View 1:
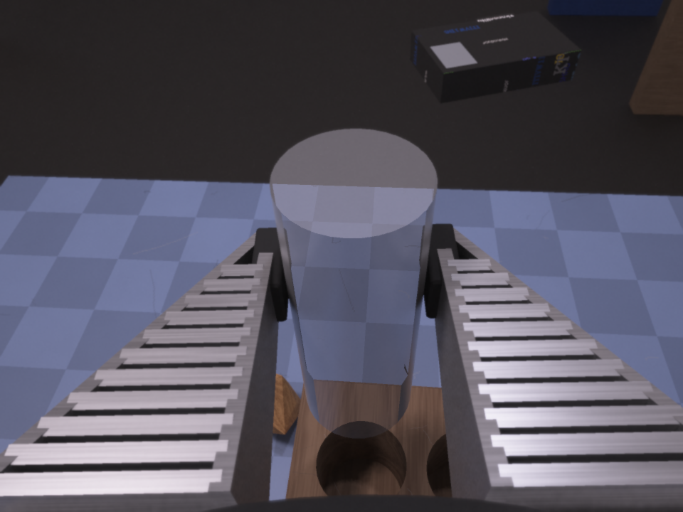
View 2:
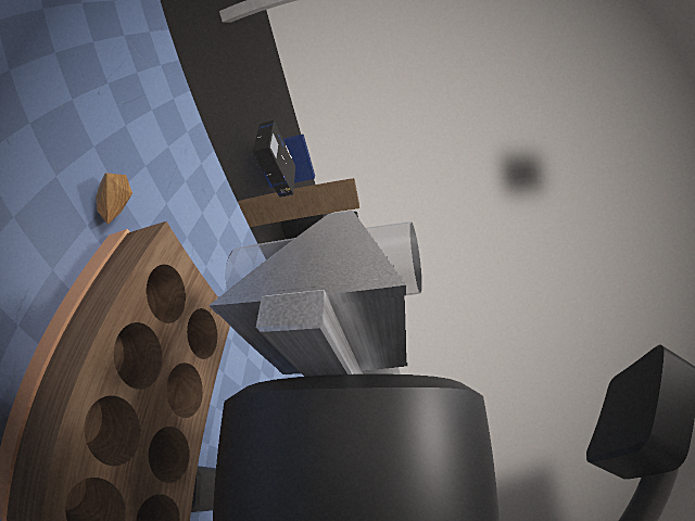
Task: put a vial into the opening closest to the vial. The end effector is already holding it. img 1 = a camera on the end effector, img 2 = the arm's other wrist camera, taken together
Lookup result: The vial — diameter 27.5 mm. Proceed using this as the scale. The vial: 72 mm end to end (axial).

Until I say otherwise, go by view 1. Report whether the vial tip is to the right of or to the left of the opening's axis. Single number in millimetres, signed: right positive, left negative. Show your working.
Tip at (358, 389), opening at (361, 463)
Gap along the axis ≈ 43.6 mm
Pushed straight in, it lands at (359, 455)
Its miss has a component of 1.5 px left
Scale that way ≈ 3.11 px/mm
Offset = 1.5 / 3.11 = 0.5 mm
Answer: -0.5
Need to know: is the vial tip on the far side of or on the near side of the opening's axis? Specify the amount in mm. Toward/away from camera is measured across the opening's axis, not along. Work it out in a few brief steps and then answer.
View 1: tip at (358, 389), opening at (361, 463)
View 2: tip at (241, 279), opening at (167, 293)
Let g be the gap along the axis, d the offset away from view 1's camera, and s the offset to the right in view 1
s ≈ -0.5 mm
In view 1 it looks 18.2 mm out along the axis: 0.36 g + 0.93 d = 18.2
In view 2 it looks 32.0 mm out along the axis: 0.71 g + 0.44 d + 0.54 s = 32.0
Solving: g = 43.8 mm, d = 2.6 mm
Answer: 2.6 mm to the far side
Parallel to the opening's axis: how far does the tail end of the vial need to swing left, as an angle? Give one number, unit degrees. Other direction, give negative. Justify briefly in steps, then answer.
Tip at (358, 389)
50 mm back along its center line: (355, 265)
If it were straight, that would be at (355, 265)
The difference has a component of 0.0 px left
At about 5.15 px/mm, that's 0.0 / 5.15 = 0.0 mm
Its tail end leans asin(0.0 / 50) = 0° that way
Answer: 0
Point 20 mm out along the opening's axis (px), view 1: (360, 437)
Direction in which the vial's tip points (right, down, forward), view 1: [0.02, 0.66, 0.75]
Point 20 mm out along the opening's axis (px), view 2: (197, 290)
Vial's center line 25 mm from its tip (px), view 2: (295, 273)
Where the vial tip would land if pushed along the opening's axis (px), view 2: (168, 288)
